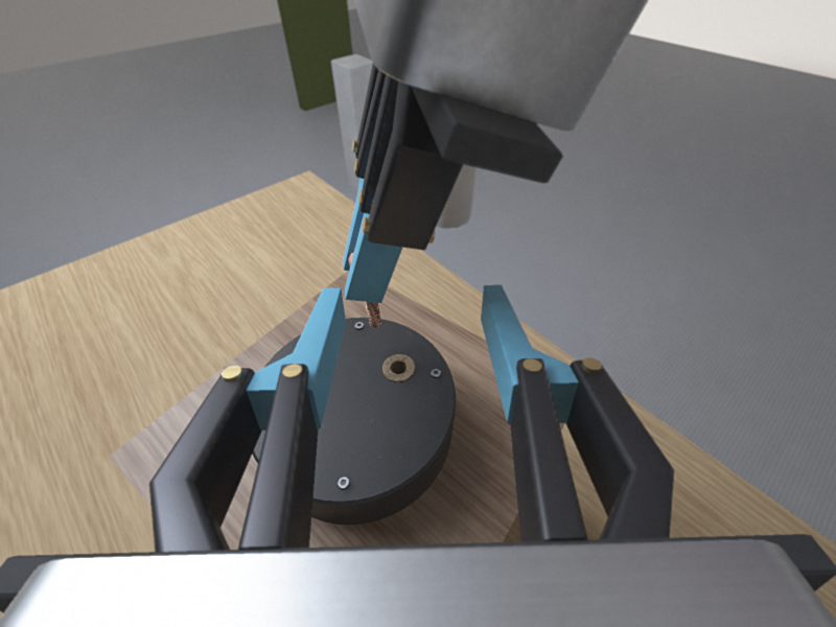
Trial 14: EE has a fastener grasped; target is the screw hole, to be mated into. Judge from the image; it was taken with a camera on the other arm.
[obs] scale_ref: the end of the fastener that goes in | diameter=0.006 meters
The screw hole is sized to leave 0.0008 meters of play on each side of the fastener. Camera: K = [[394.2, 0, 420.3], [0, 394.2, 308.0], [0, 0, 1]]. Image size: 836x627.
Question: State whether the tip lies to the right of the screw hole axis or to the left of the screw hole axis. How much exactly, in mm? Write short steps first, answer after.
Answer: Tip at [375, 323], screw hole at [398, 367]
Gap along the axis ≈ 14.7 mm
Pushed straight in, it lands at [377, 342]
Its miss has a component of 18.4 px to the left
Scale that way ≈ 2.02 px/mm
Offset = 18.4 / 2.02 = 9.1 mm
Answer: 9.1 mm left

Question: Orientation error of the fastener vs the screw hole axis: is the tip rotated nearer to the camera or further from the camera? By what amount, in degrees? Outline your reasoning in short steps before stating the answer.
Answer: Tip at [375, 323]
10 mm back along its center line: [372, 309]
If it were straight, that would be at [373, 309]
The difference has a component of 0.1 px nearer to the camera
At about 1.59 px/mm, that's 0.1 / 1.59 = 0.1 mm
Its tail end leans asin(0.1 / 10) = 1° that way, so its tip points further from the camera
Answer: 1 degree further

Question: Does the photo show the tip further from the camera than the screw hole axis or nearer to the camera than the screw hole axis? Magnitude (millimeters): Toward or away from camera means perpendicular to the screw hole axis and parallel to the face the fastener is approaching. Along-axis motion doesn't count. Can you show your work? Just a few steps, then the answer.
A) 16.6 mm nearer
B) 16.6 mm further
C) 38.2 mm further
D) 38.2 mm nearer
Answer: Tip at [375, 323], screw hole at [398, 367]
Gap along the axis ≈ 14.7 mm
Pushed straight in, it lands at [377, 342]
Its miss has a component of 27.2 px further from the camera
Scale that way ≈ 1.64 px/mm
Offset = 27.2 / 1.64 = 16.6 mm
Answer: B

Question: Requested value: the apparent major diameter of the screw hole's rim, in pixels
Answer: 16

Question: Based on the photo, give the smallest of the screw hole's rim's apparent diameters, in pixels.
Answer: 13

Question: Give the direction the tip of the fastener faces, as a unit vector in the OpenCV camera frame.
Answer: [0.04, 0.66, 0.75]

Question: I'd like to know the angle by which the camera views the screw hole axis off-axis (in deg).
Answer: 34
